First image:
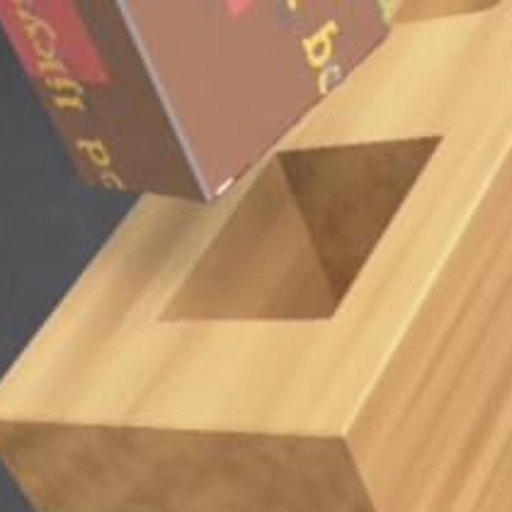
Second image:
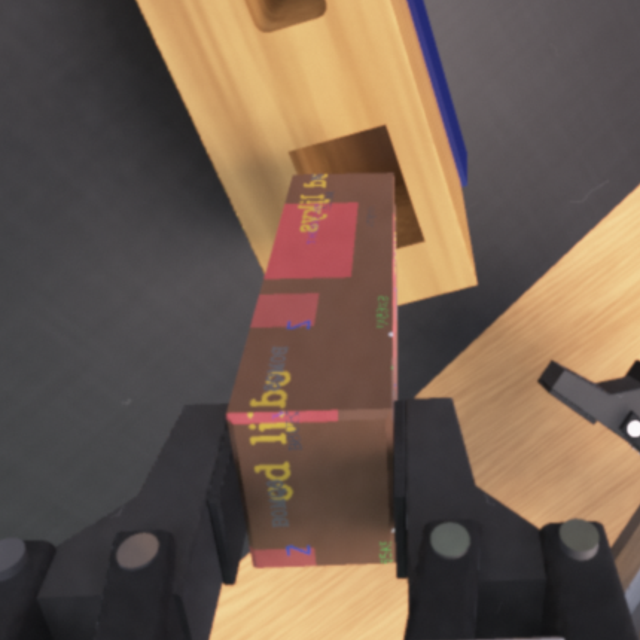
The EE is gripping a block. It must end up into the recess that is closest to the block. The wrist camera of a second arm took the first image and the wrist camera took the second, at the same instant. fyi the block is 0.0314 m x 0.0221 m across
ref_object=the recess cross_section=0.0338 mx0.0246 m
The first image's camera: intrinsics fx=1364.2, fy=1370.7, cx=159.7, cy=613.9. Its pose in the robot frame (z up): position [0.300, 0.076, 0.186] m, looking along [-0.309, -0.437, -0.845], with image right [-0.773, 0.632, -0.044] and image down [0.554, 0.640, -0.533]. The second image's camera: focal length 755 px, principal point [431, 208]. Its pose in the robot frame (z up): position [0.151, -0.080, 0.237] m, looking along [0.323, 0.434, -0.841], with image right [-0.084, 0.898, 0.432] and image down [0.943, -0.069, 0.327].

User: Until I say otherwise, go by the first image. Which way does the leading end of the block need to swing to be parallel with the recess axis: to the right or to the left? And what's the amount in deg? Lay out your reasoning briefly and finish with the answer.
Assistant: Leading end at [237, 114]
10 mm back along its center line: [204, 34]
If it were straight, that would be at [204, 34]
The difference has a component of 0.0 px to the right
At about 9.32 px/mm, that's 0.0 / 9.32 = 0.0 mm
Its tail end leans asin(0.0 / 10) = 0° that way
Answer: 0°
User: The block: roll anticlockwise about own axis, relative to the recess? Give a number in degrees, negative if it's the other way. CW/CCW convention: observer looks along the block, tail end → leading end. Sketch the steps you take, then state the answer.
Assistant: Across its leading end, its midline runs from [151, 194] to [318, 39]
Matched to the recess, that would run from [178, 194] to [291, 41]
So it's rolled about 16° clockwise
Answer: -16
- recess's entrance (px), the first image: [300, 227]
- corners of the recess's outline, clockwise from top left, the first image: [275, 151], [445, 134], [331, 319], [155, 321]
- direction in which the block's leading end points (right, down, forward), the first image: [0.40, 0.64, 0.65]
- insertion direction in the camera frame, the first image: [0.40, 0.64, 0.65]
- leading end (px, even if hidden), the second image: [347, 233]
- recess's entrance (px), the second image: [359, 198]
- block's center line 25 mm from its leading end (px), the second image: [340, 296]
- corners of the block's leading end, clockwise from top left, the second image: [297, 176], [389, 174], [393, 285], [308, 287]
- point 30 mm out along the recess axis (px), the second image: [352, 263]
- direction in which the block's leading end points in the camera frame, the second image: [-0.04, -0.47, 0.88]
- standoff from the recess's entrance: 15.9 mm
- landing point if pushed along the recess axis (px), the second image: [351, 201]
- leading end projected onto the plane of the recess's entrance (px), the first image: [285, 229]
